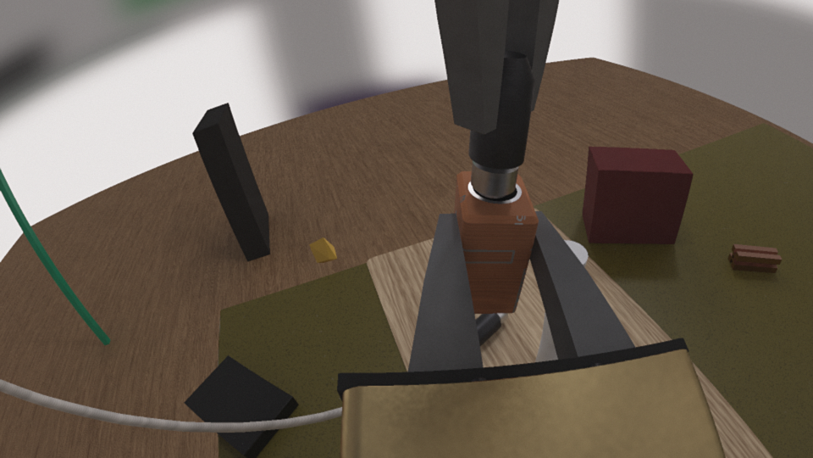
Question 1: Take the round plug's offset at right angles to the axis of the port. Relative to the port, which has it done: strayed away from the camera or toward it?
toward
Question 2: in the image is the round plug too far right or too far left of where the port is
too far left
